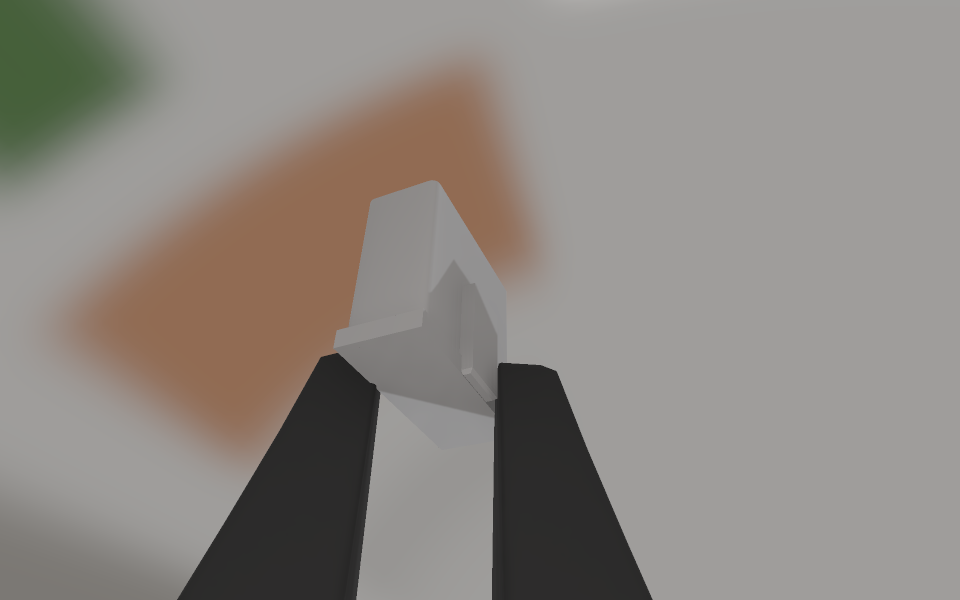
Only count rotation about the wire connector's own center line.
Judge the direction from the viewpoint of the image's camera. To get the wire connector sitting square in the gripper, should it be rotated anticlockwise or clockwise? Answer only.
clockwise
